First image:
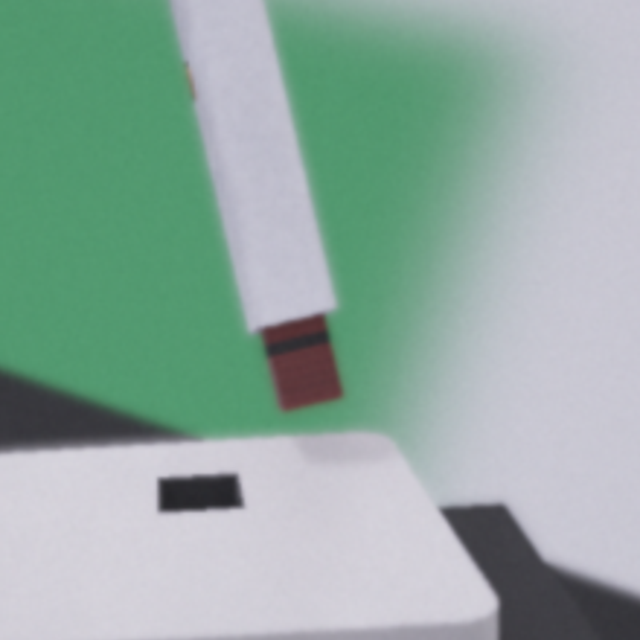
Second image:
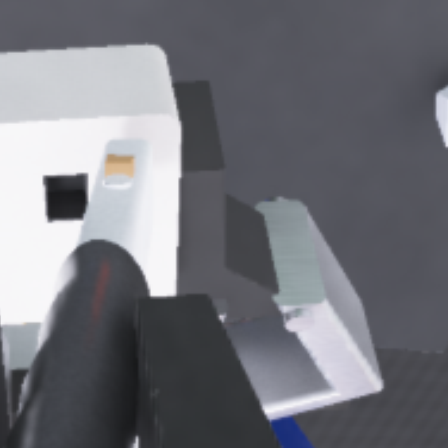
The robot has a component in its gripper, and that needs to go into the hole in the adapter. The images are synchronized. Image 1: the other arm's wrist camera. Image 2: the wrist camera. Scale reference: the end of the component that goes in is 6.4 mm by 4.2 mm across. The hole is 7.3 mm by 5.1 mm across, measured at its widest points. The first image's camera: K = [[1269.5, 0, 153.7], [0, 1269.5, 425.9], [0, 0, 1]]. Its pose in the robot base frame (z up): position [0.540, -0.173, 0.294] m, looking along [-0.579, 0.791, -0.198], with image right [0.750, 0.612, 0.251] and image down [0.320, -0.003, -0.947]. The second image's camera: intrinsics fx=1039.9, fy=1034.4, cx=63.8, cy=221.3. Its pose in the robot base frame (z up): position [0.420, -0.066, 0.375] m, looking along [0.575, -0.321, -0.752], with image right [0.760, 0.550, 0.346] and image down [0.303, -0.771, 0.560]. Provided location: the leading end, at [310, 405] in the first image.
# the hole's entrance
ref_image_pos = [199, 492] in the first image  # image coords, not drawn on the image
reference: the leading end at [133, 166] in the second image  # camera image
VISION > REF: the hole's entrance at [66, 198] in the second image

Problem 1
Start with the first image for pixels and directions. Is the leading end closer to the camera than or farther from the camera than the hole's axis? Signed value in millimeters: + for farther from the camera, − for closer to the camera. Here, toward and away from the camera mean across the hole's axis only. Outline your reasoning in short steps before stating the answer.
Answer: The first image: leading end at [310, 405], hole at [199, 492]
The second image: leading end at [133, 166], hole at [66, 198]
Let g be the gap along the axis, d the offset away from the first image's camera, and s the offset to the right in the first image
s ≈ 7.8 mm
In the first image it looks 5.6 mm out along the axis: 0.95 g + 0.31 d - 0.02 s = 5.6
In the second image it looks -3.3 mm out along the axis: 0.64 g - 0.77 d + 0.05 s = -3.3
Solving: g = 3.5 mm, d = 7.7 mm
=> 7.7
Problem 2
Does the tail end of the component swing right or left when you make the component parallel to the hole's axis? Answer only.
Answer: Right
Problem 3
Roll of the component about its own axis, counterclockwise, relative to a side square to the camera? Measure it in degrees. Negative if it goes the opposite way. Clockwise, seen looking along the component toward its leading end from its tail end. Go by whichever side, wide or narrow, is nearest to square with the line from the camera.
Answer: 5
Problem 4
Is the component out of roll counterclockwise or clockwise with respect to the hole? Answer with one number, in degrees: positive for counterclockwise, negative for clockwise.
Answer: 1
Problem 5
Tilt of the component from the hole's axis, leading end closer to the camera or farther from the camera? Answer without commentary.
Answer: Closer
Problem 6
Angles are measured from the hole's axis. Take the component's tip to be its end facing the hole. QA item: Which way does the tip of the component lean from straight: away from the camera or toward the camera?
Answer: The tip leans 13° toward the camera.
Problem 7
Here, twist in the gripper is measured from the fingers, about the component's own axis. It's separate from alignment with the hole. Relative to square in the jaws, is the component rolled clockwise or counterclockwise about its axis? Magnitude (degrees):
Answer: Clockwise, 1 deg
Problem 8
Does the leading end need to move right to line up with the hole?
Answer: No
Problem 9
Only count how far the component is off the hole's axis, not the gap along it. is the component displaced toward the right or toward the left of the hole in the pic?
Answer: toward the right
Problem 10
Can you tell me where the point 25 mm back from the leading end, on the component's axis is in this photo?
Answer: [227, 58]
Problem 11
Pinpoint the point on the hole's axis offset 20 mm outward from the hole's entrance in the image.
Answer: [181, 182]
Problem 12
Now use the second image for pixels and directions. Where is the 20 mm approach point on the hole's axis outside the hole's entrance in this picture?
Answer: [73, 311]
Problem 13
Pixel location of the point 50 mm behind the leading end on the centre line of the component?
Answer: [76, 428]
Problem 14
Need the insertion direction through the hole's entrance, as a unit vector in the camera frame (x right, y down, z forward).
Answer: [-0.04, -0.65, 0.76]
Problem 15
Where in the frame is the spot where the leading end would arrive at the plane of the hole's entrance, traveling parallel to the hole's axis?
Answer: [131, 149]
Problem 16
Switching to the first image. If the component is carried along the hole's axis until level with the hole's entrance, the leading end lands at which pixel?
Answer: [312, 453]
